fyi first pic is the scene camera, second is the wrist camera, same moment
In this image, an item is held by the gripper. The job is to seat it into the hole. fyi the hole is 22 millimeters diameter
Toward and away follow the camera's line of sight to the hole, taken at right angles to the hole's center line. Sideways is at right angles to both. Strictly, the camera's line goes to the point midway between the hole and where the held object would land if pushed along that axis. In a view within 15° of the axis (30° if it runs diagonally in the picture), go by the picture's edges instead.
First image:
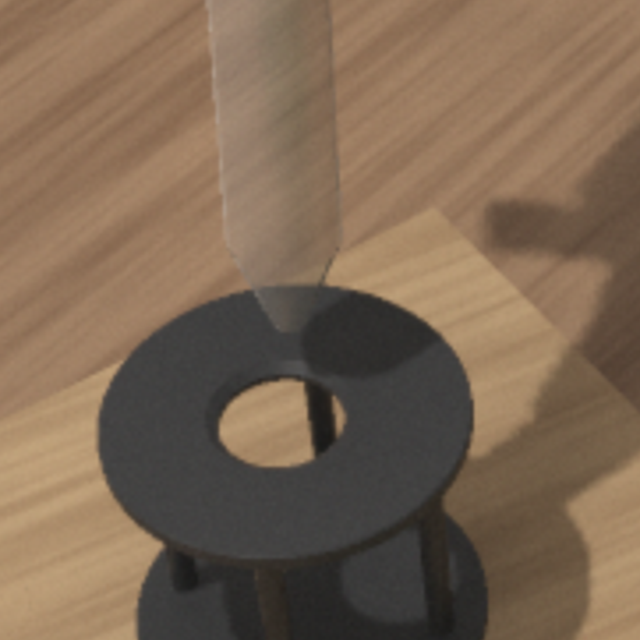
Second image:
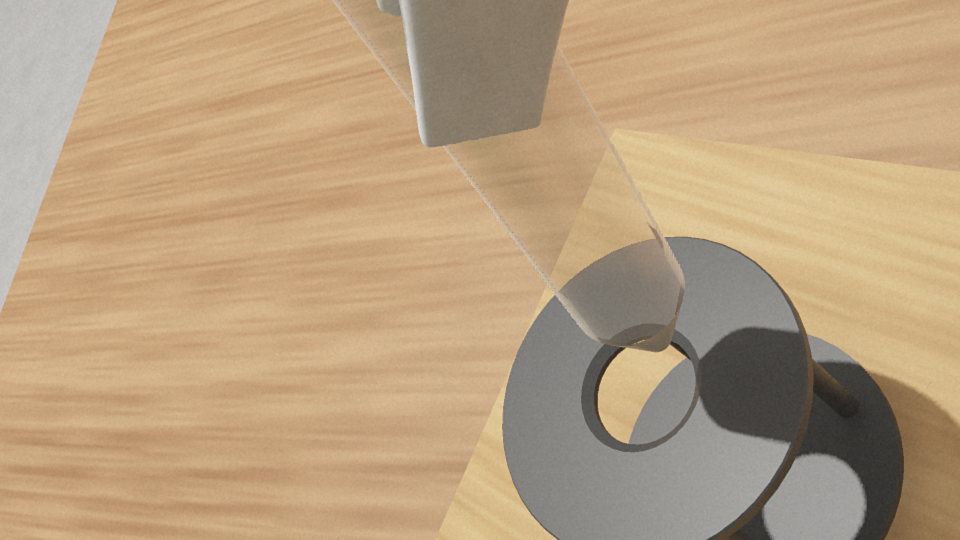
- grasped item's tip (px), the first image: [289, 325]
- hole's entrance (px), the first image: [280, 414]
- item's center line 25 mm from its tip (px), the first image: [281, 202]
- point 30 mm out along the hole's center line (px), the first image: [262, 292]
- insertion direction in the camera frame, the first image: [-0.01, 0.69, 0.72]
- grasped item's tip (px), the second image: [658, 340]
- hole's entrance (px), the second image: [639, 386]
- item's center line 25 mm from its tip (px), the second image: [613, 272]
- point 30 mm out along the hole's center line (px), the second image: [556, 330]
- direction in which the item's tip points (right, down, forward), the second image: [0.41, 0.49, 0.76]
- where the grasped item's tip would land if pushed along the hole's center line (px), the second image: [686, 361]
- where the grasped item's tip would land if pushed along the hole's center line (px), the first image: [295, 371]
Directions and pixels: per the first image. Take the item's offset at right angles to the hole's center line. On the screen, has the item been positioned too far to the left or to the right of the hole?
It has been positioned too far to the right.
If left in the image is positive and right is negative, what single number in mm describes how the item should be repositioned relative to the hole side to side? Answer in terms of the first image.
+3.7 mm
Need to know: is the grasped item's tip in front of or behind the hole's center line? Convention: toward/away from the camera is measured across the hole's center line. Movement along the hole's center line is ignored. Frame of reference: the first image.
behind
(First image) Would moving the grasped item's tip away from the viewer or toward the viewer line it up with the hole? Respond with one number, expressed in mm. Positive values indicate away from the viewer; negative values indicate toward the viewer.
-9.9
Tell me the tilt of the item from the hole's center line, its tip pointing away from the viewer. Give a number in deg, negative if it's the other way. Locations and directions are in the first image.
-11
